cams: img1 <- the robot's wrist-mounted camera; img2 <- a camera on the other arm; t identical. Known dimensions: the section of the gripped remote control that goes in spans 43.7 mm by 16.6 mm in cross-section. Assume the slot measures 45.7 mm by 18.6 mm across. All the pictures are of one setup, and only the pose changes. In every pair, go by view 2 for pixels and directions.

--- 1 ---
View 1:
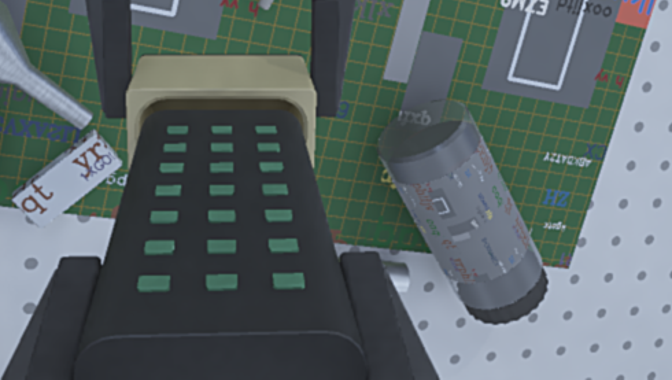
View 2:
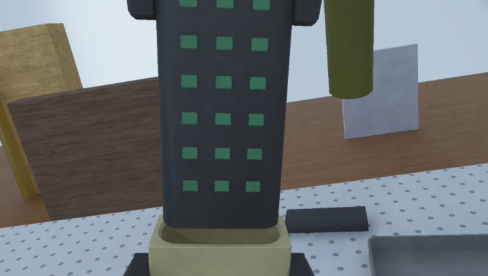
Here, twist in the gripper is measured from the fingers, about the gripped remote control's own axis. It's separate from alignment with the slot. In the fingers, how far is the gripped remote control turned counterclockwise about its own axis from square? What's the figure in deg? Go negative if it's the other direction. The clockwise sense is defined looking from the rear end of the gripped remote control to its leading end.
0
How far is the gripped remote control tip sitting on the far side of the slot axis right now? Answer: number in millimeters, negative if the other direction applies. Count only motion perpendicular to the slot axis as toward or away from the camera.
0.0
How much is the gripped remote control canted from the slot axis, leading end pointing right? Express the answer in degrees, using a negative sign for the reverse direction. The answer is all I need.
0
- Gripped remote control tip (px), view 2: (221, 217)
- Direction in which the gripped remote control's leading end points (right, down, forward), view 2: [-0.04, 0.95, 0.31]

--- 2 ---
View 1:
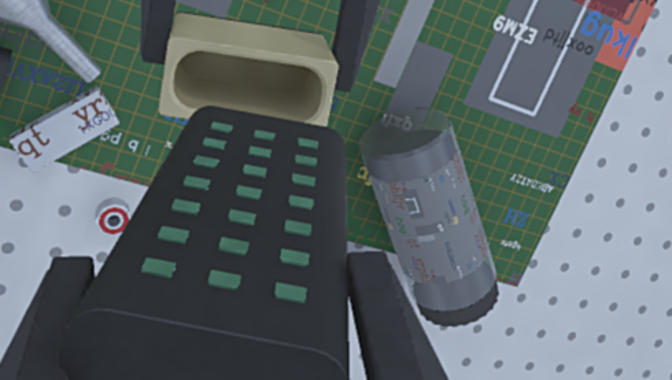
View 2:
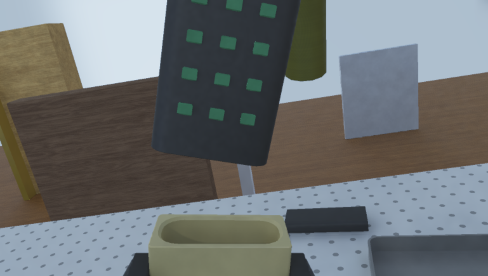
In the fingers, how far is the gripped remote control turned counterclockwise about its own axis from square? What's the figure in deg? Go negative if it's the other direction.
-9
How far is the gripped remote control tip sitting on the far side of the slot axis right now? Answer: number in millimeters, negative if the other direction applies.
6.3
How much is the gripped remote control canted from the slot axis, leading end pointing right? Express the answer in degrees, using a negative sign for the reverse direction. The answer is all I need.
-8
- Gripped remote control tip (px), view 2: (210, 152)
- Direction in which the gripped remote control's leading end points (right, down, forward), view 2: [-0.18, 0.94, 0.30]

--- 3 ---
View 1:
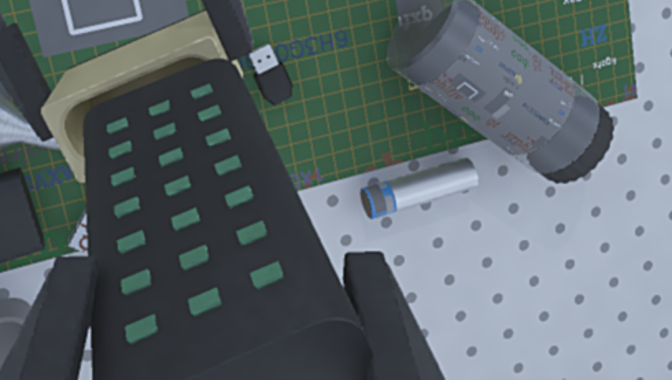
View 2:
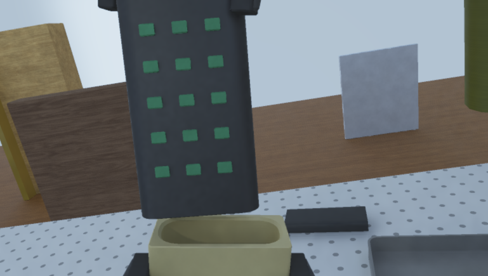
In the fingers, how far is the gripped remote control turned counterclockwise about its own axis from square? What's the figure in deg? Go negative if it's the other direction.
20
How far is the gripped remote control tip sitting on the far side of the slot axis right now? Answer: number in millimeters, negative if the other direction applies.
-1.1
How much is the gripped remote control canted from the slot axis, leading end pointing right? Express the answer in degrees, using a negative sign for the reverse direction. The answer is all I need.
6
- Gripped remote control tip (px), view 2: (201, 209)
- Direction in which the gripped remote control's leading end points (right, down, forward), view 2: [0.08, 0.99, 0.14]

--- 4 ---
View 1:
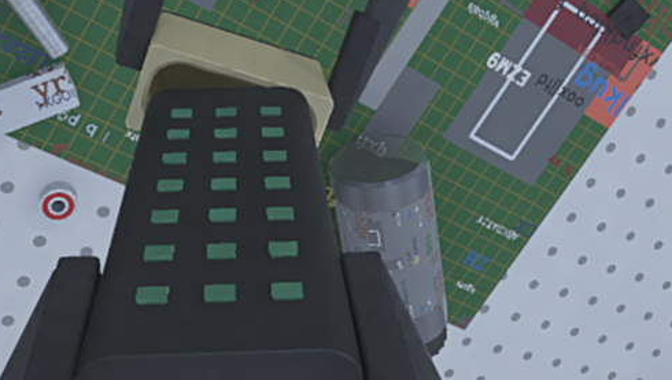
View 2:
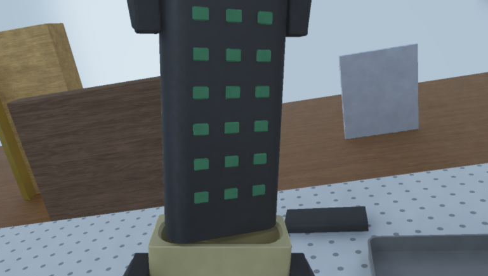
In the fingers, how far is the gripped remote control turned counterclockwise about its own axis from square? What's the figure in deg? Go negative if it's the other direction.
2
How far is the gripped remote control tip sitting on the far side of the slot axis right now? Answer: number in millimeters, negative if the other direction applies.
0.3
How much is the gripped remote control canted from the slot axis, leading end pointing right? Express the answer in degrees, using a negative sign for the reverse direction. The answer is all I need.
0
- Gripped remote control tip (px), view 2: (222, 227)
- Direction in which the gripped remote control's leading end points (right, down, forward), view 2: [-0.03, 0.97, 0.26]

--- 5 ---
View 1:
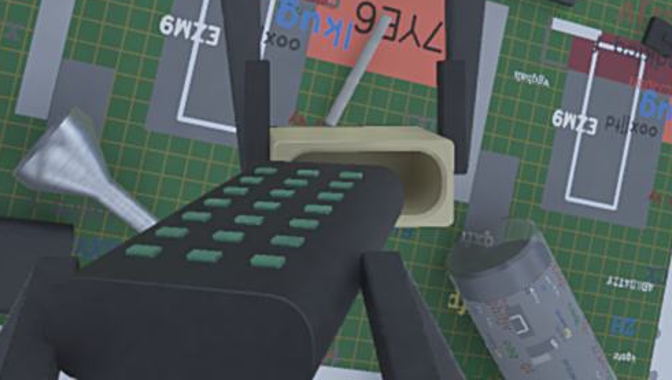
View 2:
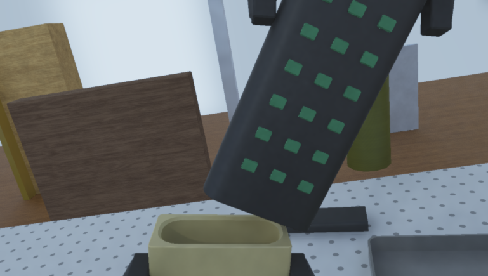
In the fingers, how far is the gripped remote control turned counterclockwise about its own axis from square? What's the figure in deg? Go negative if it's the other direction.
0
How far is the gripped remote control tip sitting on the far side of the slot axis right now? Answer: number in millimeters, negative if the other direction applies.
1.0
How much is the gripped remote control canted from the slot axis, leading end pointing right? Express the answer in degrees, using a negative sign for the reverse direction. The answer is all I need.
-21
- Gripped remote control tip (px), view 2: (256, 207)
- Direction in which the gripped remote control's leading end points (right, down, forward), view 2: [-0.39, 0.89, 0.24]

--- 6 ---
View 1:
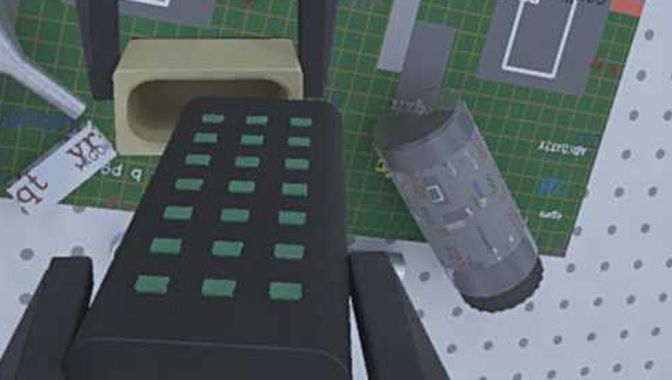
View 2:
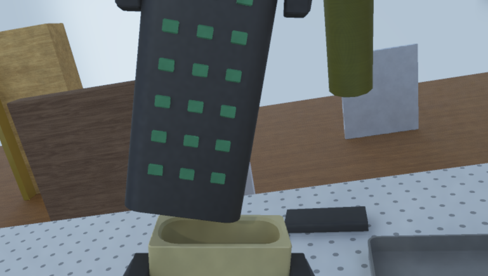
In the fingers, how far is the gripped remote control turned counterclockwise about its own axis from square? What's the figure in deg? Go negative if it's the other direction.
0
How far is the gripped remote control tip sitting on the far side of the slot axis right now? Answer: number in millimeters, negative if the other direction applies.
2.1
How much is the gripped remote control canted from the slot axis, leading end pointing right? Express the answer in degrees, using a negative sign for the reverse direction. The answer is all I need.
-7
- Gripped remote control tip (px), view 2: (183, 208)
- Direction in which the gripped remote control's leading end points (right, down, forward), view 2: [-0.16, 0.95, 0.26]
